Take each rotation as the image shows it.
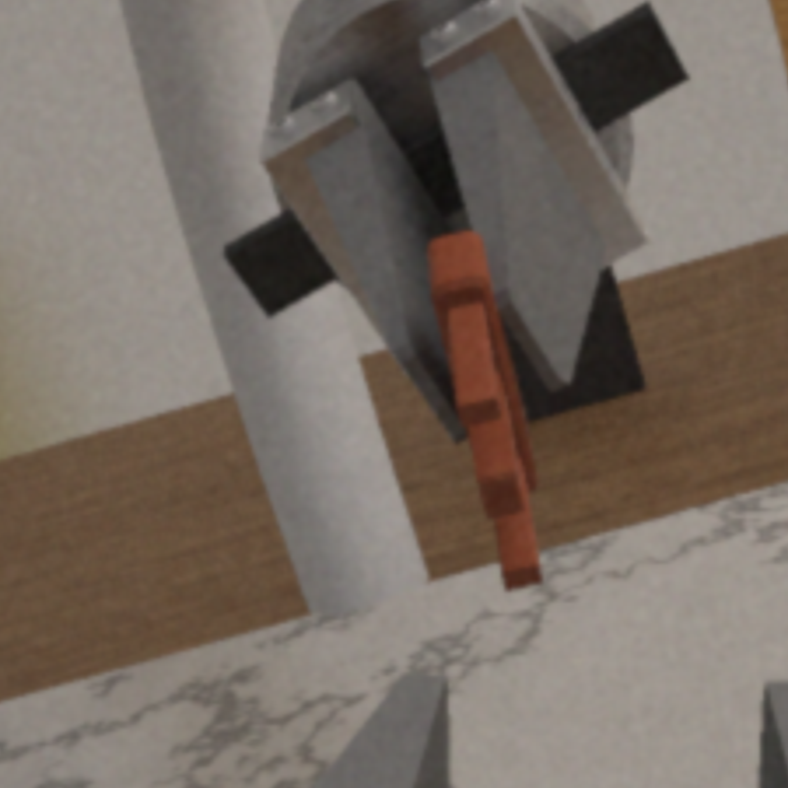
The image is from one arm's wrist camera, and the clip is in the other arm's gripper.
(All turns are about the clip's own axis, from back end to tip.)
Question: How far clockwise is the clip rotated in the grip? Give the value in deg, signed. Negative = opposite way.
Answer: 17
